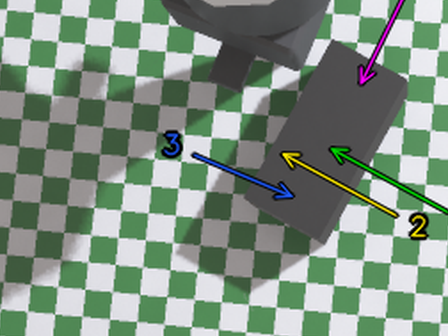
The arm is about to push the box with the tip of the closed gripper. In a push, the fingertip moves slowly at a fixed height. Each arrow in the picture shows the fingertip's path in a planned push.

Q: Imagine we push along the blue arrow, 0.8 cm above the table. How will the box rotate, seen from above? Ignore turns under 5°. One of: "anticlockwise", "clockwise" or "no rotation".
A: anticlockwise
